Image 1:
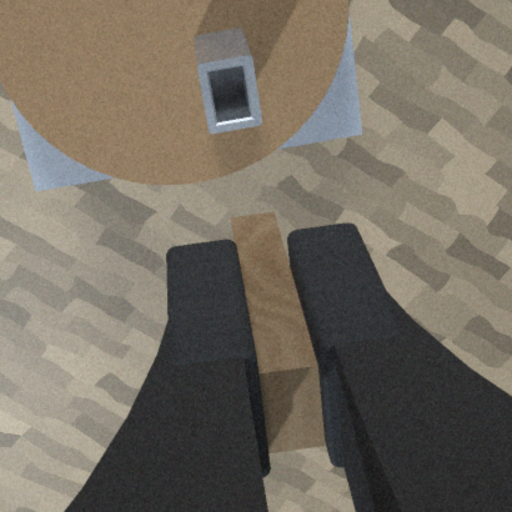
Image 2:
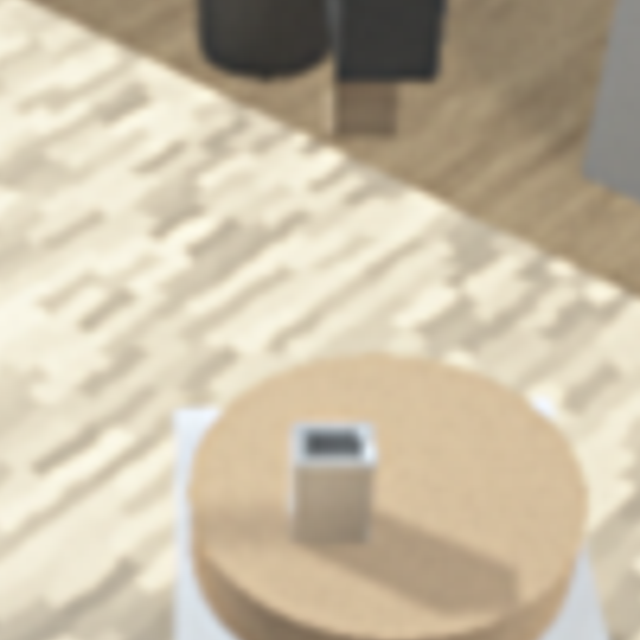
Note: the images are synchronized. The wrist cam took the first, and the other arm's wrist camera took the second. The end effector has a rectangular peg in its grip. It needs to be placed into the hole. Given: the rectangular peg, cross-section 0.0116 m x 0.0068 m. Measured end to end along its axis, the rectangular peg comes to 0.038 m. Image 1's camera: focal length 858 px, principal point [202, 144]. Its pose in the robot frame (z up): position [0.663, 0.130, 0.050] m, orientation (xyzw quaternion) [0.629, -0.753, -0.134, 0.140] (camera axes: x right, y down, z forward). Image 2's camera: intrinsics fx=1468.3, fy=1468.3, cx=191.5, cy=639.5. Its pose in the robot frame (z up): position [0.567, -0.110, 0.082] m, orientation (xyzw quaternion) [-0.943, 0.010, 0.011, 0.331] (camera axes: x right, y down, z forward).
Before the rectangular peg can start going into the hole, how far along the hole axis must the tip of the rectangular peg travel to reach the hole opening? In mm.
77 mm
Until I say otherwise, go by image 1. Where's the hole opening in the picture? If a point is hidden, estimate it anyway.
[230, 95]
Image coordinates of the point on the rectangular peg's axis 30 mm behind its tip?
[282, 365]
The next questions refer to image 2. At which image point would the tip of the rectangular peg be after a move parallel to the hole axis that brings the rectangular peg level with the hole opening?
[340, 438]
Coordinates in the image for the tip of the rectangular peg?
[362, 126]
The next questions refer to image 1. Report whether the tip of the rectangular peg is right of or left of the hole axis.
Left
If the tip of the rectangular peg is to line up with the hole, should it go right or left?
Right
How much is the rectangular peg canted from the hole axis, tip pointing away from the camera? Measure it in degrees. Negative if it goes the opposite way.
-0.1
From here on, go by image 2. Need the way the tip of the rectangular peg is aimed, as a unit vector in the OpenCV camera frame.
[0.03, 0.62, 0.79]
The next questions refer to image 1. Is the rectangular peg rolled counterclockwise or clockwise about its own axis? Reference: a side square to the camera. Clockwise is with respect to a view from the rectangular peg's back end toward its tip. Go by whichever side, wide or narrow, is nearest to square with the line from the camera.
Clockwise
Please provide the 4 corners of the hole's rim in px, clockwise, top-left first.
[208, 72], [243, 66], [251, 117], [217, 123]
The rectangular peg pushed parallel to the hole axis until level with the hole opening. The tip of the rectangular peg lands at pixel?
[223, 90]
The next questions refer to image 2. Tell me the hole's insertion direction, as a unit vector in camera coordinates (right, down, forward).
[0.03, 0.62, 0.78]
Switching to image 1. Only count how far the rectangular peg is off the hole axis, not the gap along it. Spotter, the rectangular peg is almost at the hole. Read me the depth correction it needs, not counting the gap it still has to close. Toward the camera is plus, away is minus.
-2 mm
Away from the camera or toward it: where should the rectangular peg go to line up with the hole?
Away from it
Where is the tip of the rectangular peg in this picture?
[256, 247]
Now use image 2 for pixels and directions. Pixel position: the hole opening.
[334, 443]
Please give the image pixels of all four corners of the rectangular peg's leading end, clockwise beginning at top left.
[329, 116], [393, 115], [395, 137], [330, 137]
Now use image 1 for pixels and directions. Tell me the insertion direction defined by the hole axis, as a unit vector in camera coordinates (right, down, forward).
[-0.04, -0.38, 0.92]
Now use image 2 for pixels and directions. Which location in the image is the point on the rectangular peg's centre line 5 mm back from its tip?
[364, 101]
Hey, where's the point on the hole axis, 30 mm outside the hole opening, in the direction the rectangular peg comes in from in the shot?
[341, 336]
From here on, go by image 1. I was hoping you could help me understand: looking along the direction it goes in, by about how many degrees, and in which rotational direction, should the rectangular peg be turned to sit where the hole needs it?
2.5° counterclockwise
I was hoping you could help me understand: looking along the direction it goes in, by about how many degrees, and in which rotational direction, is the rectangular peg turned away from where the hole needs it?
2.5° clockwise
